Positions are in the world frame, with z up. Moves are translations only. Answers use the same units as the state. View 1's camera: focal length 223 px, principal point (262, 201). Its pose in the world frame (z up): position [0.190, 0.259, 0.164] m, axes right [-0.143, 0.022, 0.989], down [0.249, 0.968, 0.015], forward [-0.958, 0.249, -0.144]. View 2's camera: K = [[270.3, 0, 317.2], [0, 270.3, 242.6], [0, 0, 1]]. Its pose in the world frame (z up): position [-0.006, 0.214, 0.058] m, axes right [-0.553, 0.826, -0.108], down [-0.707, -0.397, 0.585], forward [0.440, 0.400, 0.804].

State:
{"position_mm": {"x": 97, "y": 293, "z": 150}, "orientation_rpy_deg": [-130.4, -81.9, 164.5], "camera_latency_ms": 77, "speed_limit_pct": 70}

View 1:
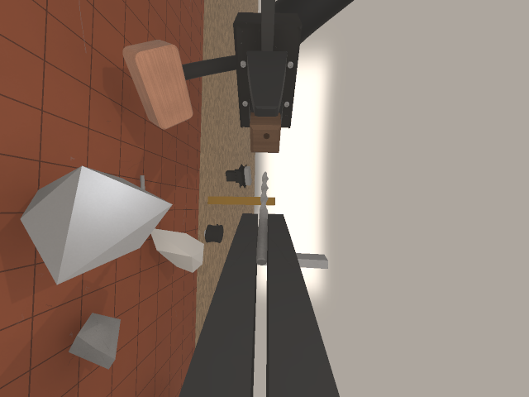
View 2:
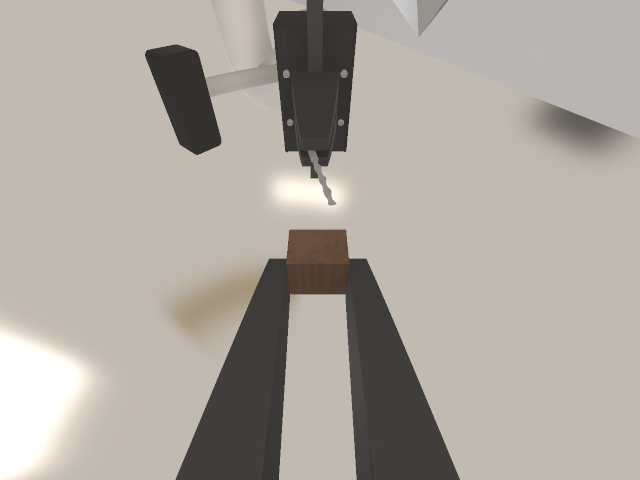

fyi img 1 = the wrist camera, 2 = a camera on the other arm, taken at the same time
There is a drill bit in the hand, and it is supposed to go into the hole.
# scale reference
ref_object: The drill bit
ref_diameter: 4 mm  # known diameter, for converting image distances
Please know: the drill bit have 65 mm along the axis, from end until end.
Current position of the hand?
{"x": 97, "y": 293, "z": 150}
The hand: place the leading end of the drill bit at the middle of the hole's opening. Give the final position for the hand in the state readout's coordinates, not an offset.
{"x": 83, "y": 271, "z": 149}
